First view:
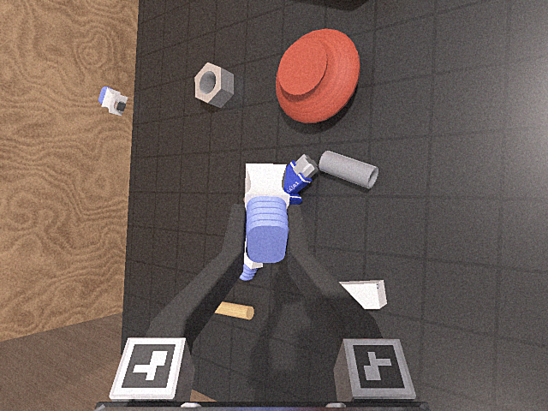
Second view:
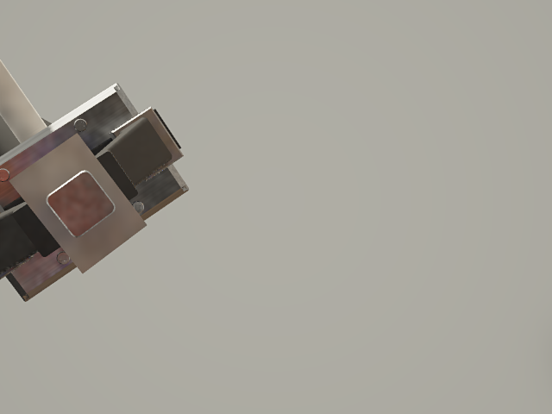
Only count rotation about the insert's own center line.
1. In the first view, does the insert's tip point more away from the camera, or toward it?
away
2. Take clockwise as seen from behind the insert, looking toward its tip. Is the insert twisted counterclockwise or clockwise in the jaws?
clockwise
